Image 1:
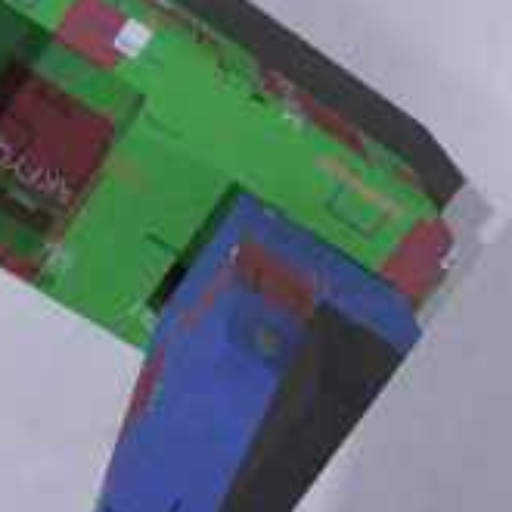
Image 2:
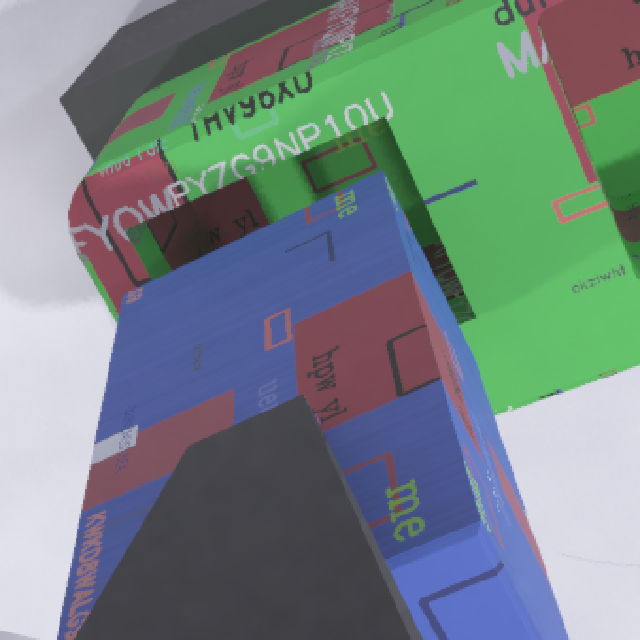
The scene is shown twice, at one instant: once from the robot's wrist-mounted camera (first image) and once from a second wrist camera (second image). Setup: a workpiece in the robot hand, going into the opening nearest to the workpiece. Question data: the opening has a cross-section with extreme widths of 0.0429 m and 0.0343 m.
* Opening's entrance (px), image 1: (269, 295)
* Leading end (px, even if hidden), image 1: (283, 306)
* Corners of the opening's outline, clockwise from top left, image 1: (233, 180), (394, 285), (302, 402), (142, 305)
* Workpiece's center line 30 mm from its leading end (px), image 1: (284, 359)
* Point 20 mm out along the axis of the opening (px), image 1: (274, 336)
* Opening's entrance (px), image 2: (300, 273)
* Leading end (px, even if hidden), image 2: (300, 324)
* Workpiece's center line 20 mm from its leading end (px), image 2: (306, 389)
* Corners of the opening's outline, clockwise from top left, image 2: (124, 229), (385, 116), (476, 317), (225, 412)
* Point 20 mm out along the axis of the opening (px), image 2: (288, 331)
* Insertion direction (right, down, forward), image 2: [0.12, -0.46, 0.88]
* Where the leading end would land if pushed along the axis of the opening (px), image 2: (306, 292)
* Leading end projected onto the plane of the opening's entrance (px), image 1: (279, 285)
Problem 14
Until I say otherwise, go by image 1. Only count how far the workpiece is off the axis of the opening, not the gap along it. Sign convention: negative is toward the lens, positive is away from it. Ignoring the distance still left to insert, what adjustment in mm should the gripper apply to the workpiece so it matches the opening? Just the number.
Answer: 2.0
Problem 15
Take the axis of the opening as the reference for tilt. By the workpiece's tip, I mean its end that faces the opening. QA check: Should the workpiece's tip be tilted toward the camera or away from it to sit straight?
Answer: The tip should be tilted 6.3° toward the camera.
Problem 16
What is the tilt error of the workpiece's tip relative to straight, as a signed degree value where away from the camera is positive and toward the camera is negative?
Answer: +6.3°
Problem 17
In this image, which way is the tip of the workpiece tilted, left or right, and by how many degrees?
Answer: Right, 2.3 degrees
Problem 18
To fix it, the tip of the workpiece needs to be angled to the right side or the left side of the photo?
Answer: It needs to be angled to the left side.
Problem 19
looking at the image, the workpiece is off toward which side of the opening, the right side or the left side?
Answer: the right side
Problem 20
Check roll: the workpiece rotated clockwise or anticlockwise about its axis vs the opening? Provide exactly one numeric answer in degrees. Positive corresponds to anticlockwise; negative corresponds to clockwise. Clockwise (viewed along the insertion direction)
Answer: 1.0
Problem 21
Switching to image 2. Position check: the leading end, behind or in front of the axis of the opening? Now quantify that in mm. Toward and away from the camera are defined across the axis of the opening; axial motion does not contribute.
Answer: Behind, 2.9 mm
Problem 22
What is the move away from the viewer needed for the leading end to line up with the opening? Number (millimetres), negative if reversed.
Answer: -2.9
